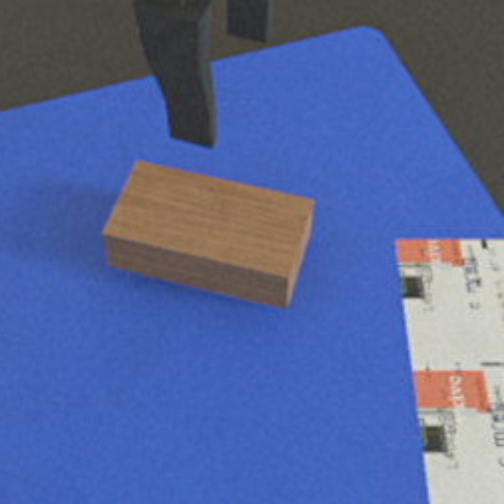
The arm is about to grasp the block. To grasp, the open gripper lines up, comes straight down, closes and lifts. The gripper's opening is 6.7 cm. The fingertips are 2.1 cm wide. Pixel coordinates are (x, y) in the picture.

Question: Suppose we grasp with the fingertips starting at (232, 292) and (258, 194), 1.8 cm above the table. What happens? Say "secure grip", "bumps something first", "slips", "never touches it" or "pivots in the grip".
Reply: secure grip
